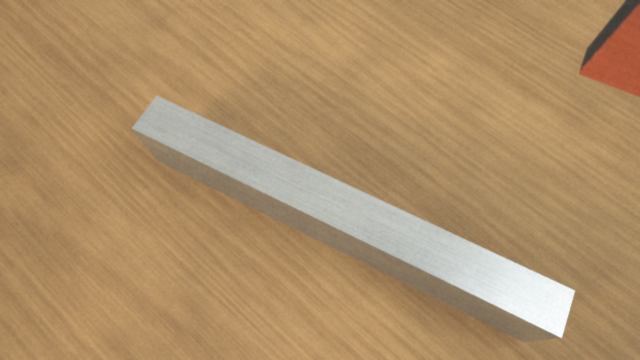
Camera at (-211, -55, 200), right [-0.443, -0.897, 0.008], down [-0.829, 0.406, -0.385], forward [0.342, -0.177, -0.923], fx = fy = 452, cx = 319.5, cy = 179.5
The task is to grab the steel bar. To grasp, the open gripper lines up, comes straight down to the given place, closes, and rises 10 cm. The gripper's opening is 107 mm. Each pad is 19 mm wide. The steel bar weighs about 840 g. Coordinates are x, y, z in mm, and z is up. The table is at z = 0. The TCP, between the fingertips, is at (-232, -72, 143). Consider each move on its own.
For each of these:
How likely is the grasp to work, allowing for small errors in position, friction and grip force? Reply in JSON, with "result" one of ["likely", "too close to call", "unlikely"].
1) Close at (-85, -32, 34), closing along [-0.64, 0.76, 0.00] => {"result": "unlikely"}
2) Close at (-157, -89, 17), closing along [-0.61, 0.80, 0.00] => {"result": "likely"}
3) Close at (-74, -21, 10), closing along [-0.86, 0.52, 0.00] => {"result": "unlikely"}
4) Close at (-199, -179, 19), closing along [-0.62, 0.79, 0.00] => {"result": "unlikely"}
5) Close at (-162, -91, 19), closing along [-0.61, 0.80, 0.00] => {"result": "likely"}
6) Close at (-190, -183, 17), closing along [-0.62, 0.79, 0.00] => {"result": "unlikely"}
